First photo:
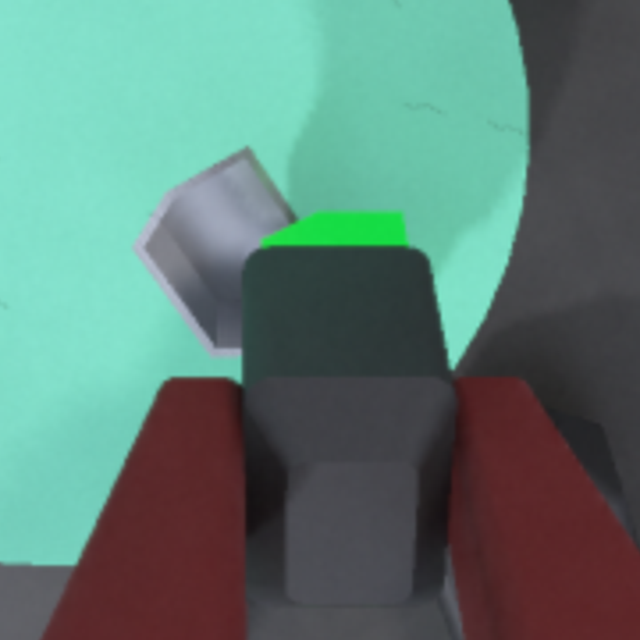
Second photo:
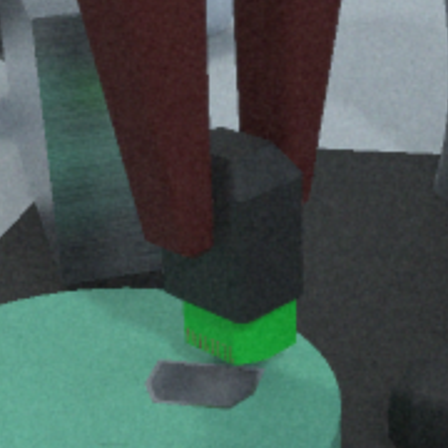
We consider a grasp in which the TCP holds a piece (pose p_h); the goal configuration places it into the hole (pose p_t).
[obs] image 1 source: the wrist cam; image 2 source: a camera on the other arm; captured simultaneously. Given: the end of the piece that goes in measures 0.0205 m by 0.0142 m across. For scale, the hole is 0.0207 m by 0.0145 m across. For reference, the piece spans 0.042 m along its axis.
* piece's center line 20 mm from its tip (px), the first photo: (338, 400)
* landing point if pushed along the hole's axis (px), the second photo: (236, 367)
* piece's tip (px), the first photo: (329, 300)
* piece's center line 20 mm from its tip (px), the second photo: (230, 251)
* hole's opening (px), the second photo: (201, 384)
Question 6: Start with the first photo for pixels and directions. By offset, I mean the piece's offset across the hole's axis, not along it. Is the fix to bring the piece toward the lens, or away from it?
Toward the lens, 1.2 mm.
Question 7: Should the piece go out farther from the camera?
No
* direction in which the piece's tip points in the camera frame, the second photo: [0.10, 0.83, 0.55]
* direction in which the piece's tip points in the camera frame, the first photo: [0.00, -0.50, 0.87]
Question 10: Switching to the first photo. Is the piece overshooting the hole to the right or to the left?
right
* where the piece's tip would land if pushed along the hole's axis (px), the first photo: (326, 272)
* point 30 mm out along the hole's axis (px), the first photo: (239, 417)
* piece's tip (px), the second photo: (235, 341)
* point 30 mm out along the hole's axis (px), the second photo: (193, 249)
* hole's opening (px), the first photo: (238, 267)
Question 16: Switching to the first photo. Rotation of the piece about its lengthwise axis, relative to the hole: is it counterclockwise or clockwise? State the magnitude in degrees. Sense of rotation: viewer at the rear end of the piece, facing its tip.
32 deg clockwise
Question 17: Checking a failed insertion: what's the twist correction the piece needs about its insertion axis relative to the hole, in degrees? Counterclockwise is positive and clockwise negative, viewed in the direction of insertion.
32°
